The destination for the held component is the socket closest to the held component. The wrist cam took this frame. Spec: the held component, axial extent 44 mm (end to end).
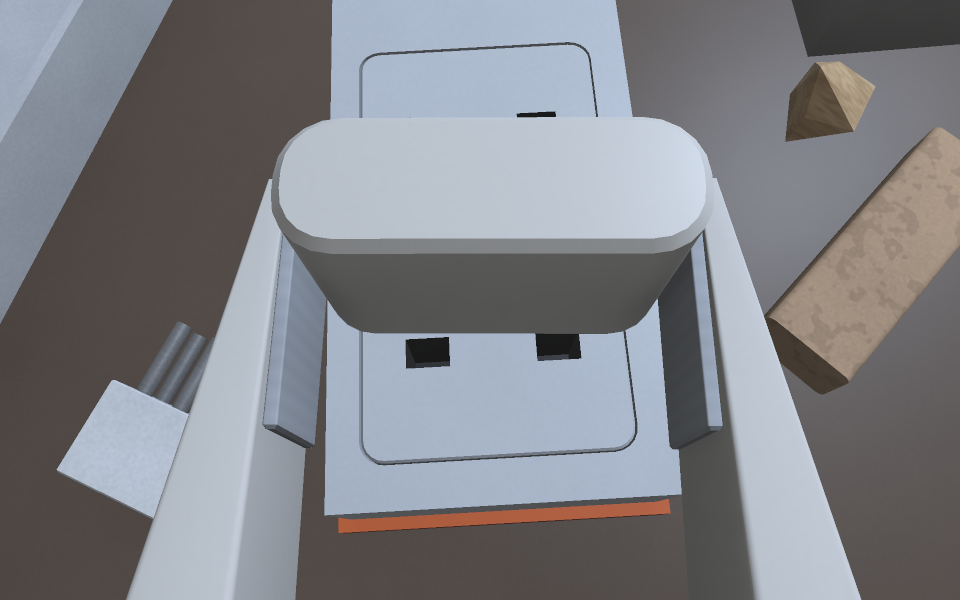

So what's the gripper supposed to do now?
Roll the held component 4° counterclockwise, as seen from its top. Then push it straight in.
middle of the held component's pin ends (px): [491, 321]
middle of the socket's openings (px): [492, 348]
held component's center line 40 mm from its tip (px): [491, 198]
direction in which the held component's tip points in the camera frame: [0.02, 0.32, 0.95]
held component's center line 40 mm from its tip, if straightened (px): [491, 198]
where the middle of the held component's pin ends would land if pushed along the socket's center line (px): [491, 346]
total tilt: 0°
